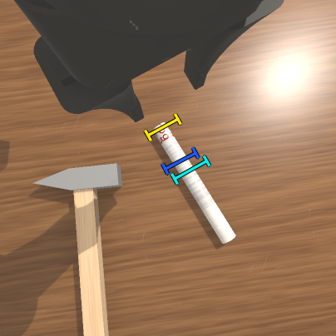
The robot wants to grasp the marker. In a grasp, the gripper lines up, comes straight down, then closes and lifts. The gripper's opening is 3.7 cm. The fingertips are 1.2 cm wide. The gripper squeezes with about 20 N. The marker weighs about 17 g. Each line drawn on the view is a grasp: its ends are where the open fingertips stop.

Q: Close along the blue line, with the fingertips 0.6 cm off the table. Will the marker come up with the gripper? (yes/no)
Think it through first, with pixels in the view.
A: Open fingertips: (165, 168) and (195, 153)
Way in: clear.
The fingers overlap it by 1.0 cm from their tips.
Width at the pads: 1.6 cm
Once gripped, the pads press on it head-on.
Weight: about 17 g
Center of mass: (193, 182), 2.6 cm horizontally from the middle of where it's gripped
The pads can hold that.
Answer: yes
